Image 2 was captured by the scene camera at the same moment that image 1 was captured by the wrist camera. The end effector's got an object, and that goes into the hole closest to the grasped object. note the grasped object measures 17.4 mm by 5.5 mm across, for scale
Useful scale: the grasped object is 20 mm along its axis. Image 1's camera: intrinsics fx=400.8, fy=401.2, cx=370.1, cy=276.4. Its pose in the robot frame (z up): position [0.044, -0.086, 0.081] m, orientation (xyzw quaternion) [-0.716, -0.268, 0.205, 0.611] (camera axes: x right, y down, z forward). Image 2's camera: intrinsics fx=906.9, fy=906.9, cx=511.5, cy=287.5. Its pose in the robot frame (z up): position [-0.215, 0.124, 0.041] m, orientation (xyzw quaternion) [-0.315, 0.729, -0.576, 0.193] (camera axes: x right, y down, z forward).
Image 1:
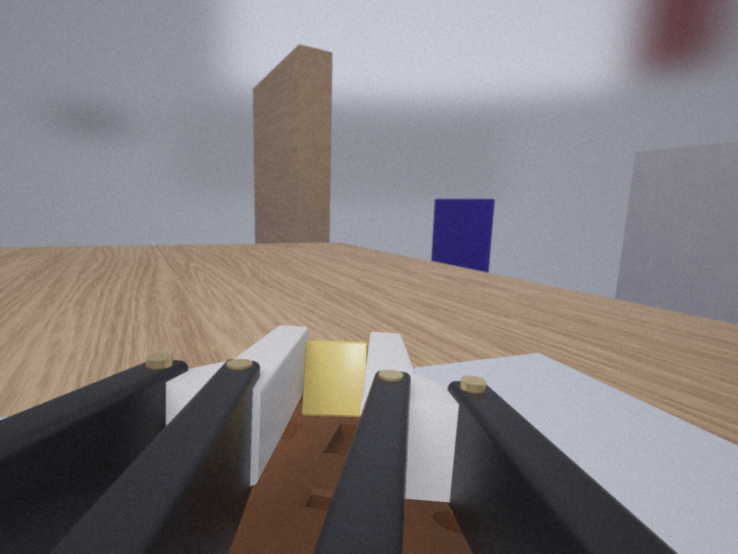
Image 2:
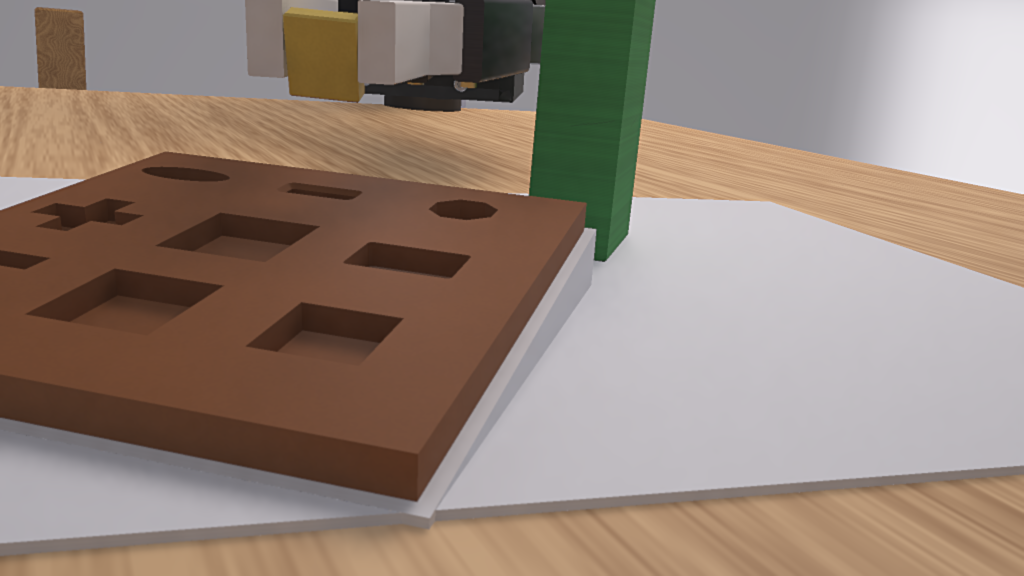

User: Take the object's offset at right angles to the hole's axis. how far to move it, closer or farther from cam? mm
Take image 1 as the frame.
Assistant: closer, 0.8 mm
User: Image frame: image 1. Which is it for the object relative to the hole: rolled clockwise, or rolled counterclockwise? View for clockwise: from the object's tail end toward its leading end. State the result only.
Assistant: Counterclockwise
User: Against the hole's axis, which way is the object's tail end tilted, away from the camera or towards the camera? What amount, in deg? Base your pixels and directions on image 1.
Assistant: Away, 13°
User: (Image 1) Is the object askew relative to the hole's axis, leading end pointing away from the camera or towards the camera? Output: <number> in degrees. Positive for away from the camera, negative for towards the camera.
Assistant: -13
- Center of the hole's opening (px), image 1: (339, 501)
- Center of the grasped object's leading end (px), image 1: (334, 415)
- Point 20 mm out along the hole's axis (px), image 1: (343, 432)
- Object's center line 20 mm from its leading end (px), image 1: (337, 342)
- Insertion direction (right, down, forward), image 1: [-0.05, 1.00, 0.05]
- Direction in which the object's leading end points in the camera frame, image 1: [-0.03, 0.98, -0.17]
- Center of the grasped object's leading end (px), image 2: (327, 95)
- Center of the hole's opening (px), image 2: (319, 191)
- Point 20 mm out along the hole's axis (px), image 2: (317, 112)
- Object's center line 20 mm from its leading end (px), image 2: (322, 14)
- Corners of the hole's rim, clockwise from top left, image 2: (280, 190), (292, 183), (358, 192), (347, 198)
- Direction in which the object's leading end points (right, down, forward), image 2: [-0.06, 0.82, 0.57]
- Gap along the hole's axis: 24.5 mm
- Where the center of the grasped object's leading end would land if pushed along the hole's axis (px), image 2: (329, 192)
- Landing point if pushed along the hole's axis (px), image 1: (330, 499)
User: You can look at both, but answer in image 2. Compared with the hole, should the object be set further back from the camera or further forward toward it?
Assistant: Further back
